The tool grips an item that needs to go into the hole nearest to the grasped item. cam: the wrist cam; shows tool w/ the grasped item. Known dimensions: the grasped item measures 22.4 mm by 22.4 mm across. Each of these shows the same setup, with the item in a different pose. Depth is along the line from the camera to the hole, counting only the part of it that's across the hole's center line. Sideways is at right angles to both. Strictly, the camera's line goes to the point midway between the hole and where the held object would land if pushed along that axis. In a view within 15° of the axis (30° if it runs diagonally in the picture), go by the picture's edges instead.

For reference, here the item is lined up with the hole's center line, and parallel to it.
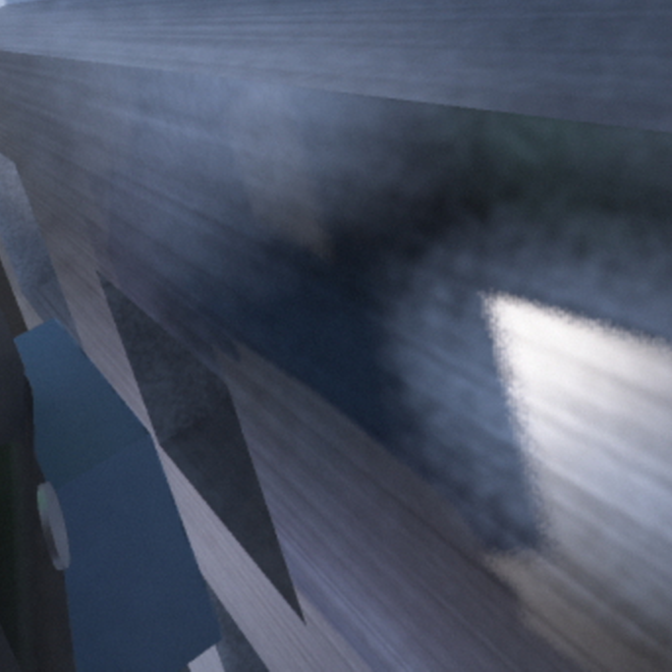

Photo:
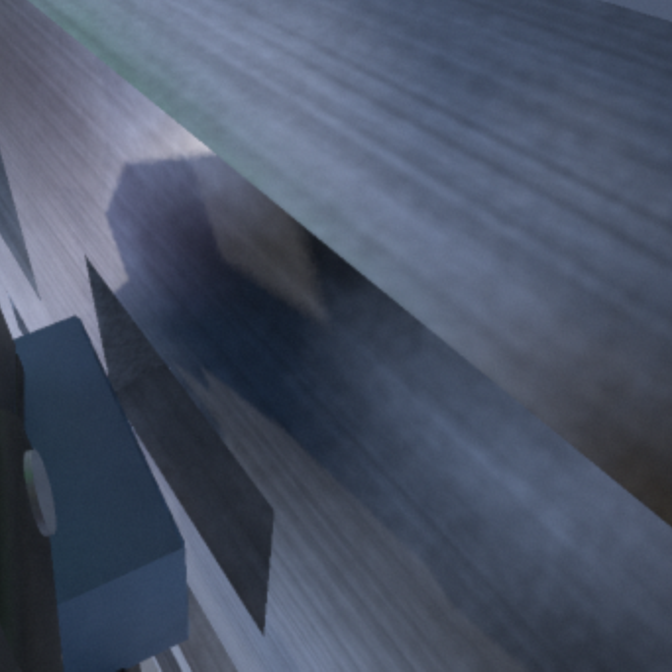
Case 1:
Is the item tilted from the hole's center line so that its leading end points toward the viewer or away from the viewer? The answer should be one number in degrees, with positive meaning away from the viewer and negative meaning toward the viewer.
-2.1

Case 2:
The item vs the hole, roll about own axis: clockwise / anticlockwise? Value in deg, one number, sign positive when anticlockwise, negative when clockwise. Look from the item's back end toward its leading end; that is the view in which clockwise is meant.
-0.8

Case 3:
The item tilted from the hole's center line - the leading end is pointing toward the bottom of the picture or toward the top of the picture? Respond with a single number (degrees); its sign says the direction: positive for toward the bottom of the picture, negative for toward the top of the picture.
7.0
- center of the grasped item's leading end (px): (133, 468)

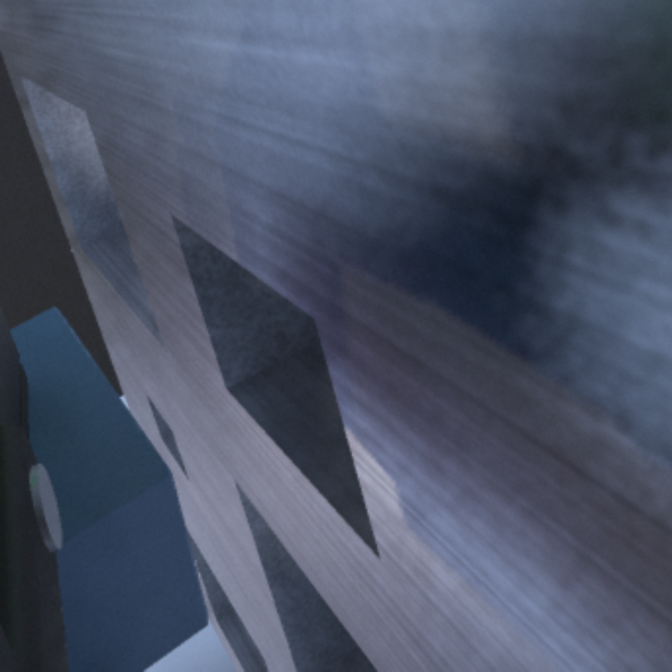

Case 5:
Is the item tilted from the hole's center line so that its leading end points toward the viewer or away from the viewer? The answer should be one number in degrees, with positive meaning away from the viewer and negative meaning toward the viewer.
3.7

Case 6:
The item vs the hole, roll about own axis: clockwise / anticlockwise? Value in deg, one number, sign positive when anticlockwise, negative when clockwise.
-12.2

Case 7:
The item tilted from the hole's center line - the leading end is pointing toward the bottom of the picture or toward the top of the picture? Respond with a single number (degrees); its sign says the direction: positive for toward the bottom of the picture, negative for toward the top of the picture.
-3.5
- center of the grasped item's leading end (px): (128, 450)

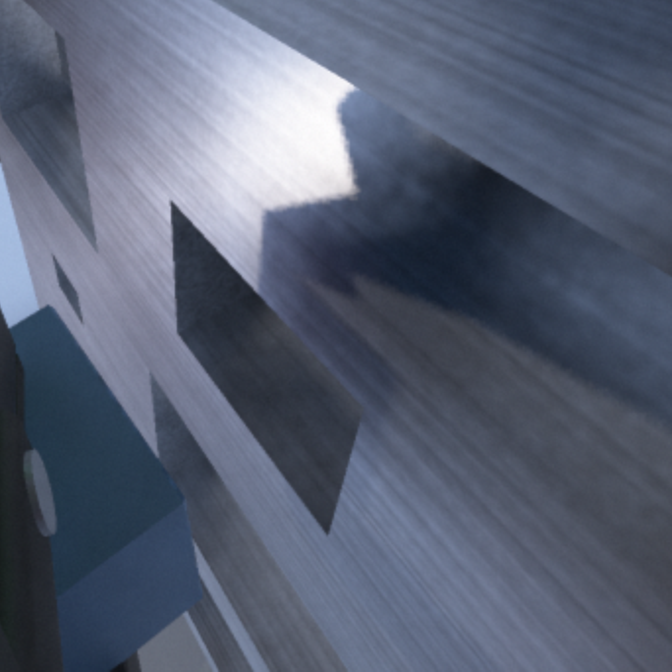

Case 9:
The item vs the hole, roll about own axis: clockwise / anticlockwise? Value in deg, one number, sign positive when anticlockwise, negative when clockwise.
2.0

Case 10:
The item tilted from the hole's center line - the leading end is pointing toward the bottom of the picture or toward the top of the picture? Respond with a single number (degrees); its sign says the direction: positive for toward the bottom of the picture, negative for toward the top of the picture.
-4.6
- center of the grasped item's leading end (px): (125, 443)

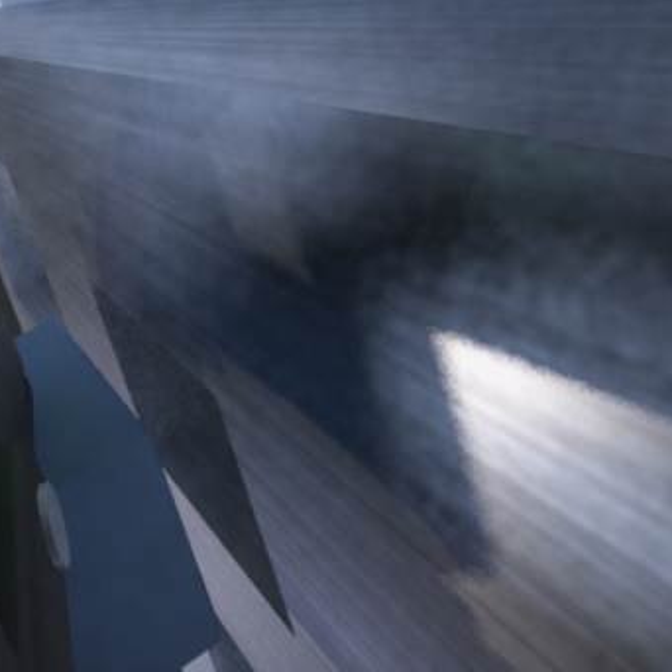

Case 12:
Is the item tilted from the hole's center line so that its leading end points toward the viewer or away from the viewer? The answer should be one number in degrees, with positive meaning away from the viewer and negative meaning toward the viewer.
-0.1

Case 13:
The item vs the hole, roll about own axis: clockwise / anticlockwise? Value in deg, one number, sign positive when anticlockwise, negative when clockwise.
0.0

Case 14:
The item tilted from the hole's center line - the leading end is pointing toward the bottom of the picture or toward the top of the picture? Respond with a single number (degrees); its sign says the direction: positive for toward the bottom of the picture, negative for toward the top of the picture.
0.1
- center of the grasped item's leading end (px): (129, 455)

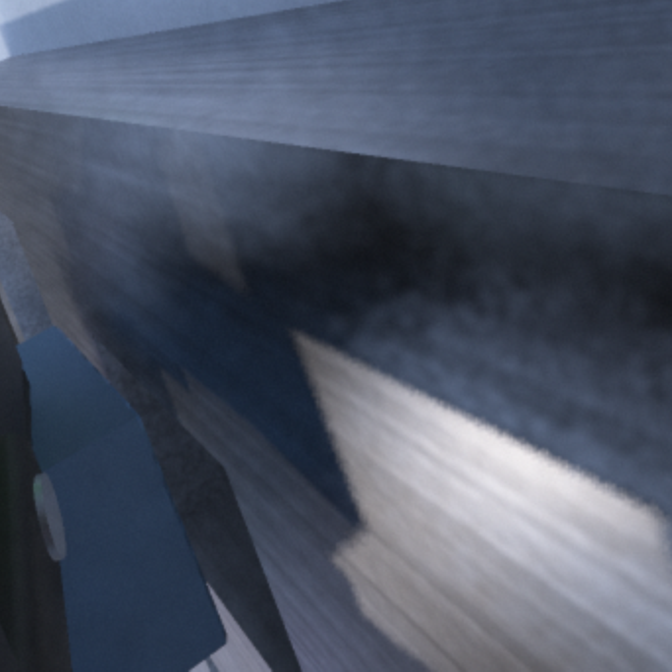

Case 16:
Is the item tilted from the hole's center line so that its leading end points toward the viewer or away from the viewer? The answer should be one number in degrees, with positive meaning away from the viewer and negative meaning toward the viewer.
0.0

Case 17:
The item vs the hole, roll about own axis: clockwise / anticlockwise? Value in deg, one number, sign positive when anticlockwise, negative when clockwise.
1.4

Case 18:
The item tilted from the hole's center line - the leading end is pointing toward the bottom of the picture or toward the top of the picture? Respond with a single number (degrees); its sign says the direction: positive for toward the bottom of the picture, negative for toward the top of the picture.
0.0
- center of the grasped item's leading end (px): (130, 458)

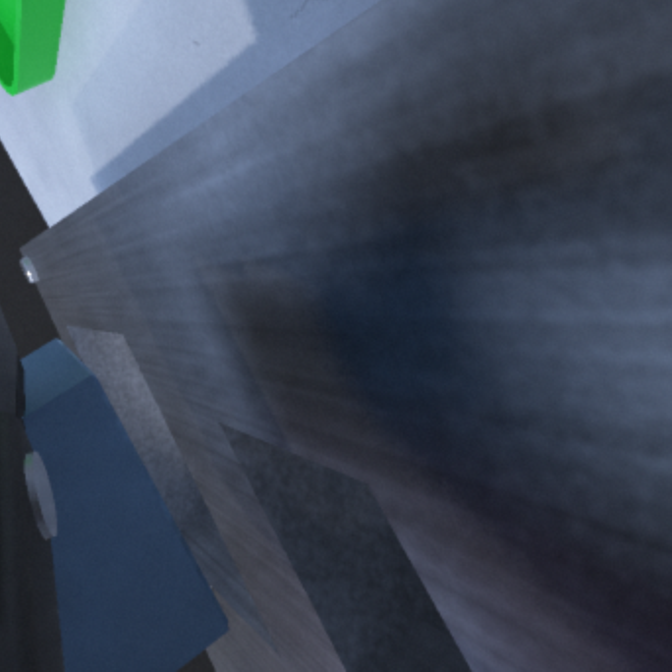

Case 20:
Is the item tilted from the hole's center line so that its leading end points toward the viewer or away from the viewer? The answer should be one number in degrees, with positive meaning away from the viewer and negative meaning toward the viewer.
-5.5

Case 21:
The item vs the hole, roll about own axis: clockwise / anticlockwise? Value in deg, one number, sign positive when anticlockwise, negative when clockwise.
-3.5

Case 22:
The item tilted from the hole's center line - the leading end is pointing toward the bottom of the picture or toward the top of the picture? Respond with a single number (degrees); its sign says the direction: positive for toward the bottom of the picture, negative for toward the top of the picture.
-1.6
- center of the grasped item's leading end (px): (128, 453)

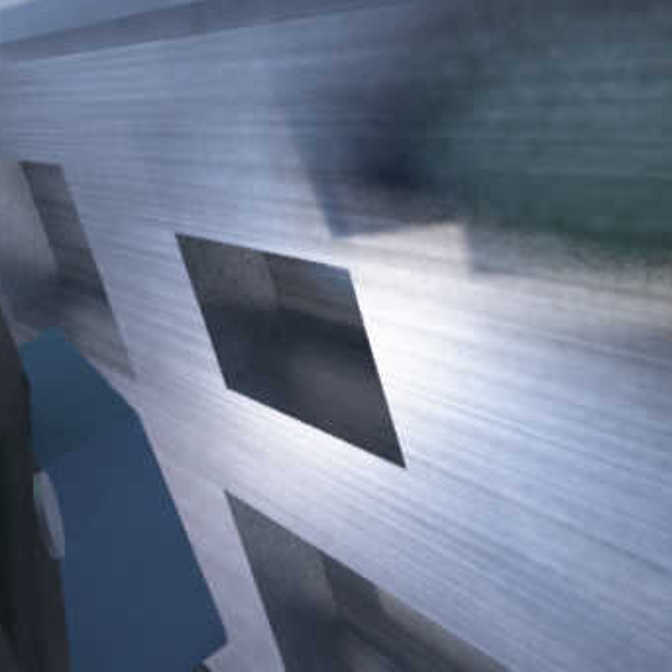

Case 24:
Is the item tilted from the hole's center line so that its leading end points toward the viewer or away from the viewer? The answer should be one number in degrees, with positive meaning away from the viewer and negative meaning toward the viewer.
-11.9

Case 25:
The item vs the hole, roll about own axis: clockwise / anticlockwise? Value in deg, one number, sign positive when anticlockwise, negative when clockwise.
5.7

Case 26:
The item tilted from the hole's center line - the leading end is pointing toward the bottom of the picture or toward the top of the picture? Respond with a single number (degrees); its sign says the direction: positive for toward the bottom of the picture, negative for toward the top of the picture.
10.2
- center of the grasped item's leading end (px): (130, 458)
